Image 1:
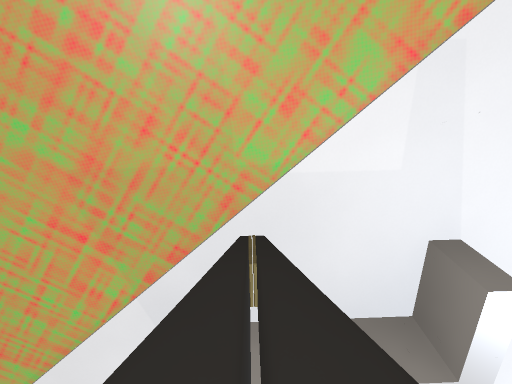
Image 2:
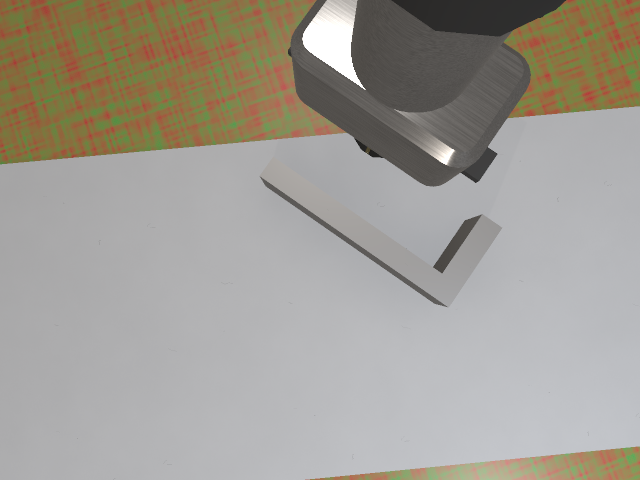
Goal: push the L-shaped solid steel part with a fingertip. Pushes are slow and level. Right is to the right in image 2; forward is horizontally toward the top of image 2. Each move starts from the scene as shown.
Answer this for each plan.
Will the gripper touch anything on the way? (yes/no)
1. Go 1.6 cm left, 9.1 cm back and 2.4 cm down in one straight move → yes
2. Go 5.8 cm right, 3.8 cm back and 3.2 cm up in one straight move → no
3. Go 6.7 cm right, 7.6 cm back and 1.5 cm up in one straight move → yes
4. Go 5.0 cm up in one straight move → no
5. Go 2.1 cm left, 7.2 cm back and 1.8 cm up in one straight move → yes
